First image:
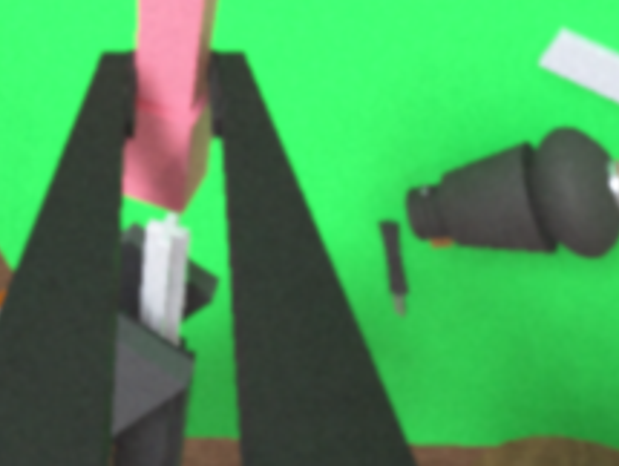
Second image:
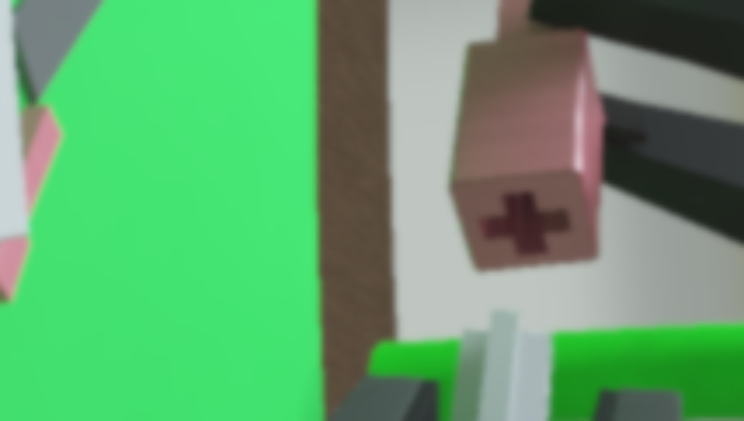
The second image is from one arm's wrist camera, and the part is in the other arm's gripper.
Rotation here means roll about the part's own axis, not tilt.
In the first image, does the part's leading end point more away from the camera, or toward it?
Away
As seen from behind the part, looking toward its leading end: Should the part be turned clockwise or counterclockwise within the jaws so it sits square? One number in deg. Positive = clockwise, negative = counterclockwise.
-24
